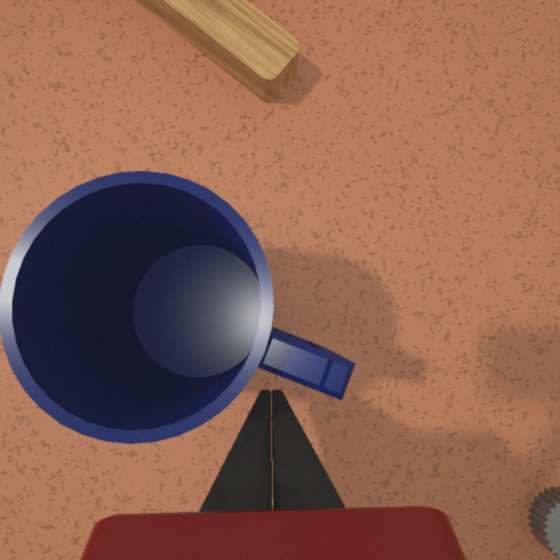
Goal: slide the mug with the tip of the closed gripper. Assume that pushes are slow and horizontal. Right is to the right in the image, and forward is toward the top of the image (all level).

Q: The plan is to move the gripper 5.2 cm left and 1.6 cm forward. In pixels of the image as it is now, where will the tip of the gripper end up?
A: (146, 365)

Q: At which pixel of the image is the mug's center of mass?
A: (196, 313)

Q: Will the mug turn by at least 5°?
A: Yes

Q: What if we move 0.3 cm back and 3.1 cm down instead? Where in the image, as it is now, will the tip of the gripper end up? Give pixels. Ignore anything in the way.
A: (271, 397)

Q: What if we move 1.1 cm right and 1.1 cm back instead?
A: (298, 433)
